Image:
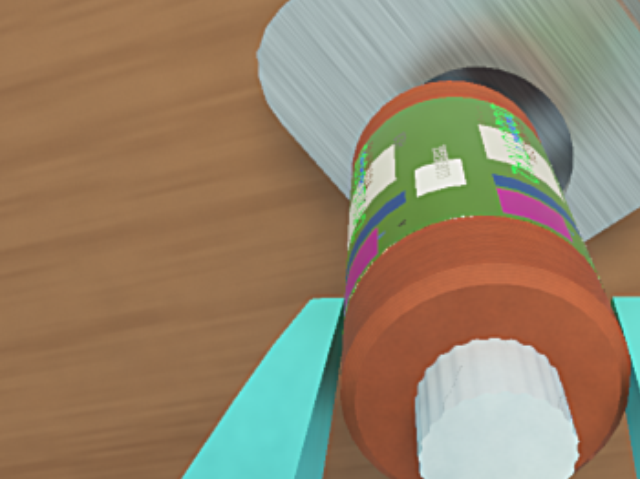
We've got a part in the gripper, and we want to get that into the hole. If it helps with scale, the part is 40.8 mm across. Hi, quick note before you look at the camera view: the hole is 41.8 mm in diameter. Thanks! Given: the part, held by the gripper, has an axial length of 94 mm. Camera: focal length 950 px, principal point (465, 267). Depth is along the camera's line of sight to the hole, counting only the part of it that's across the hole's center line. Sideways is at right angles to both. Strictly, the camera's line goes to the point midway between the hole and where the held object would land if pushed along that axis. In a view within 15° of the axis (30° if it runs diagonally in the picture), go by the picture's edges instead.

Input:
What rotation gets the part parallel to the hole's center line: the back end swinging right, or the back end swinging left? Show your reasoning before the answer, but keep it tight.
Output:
Leading end at (448, 171)
50 mm back along its center line: (468, 287)
If it were straight, that would be at (393, 285)
The difference has a component of 69.4 px right
At about 6.0 px/mm, that's 69.4 / 6.0 = 11.6 mm
Its back end leans asin(11.6 / 50) = 13° that way, so its leading end points left
So: Left

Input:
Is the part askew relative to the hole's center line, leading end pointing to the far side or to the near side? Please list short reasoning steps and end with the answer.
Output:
Leading end at (448, 171)
50 mm back along its center line: (468, 287)
If it were straight, that would be at (393, 285)
The difference has a component of 24.5 px to the near side
At about 5.1 px/mm, that's 24.5 / 5.1 = 4.8 mm
Its back end leans asin(4.8 / 50) = 6° that way, so its leading end points to the far side
So: Far side

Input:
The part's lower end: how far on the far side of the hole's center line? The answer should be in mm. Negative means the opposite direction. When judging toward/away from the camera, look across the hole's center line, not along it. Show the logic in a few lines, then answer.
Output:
Leading end at (448, 171), hole at (481, 157)
Gap along the axis ≈ 14.6 mm
Pushed straight in, it lands at (460, 146)
Its miss has a component of 1.2 px to the near side
Scale that way ≈ 4.08 px/mm
Offset = 1.2 / 4.08 = 0.3 mm
So: -0.3

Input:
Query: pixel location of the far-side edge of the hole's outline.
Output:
(447, 230)

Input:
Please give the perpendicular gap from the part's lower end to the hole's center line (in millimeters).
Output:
5.3
